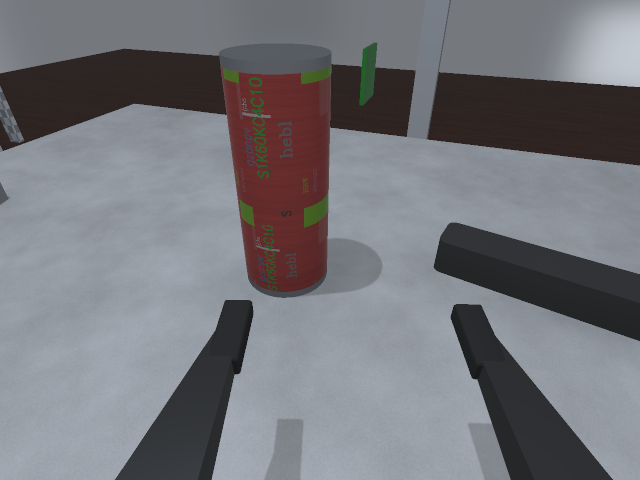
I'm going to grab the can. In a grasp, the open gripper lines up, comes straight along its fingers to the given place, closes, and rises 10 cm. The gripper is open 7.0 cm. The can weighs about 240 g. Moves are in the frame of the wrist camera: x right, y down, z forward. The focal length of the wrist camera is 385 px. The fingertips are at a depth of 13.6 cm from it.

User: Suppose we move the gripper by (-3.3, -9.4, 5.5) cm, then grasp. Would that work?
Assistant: Yes

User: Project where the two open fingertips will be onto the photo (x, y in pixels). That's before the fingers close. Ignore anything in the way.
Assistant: (206, 98) and (347, 100)
